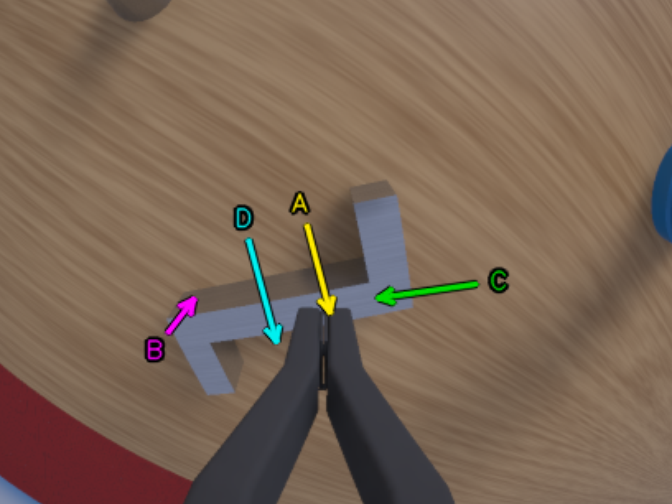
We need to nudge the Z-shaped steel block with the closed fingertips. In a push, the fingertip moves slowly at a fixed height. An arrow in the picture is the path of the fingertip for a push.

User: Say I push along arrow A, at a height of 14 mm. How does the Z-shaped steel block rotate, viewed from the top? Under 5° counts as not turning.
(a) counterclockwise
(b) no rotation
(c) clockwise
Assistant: c
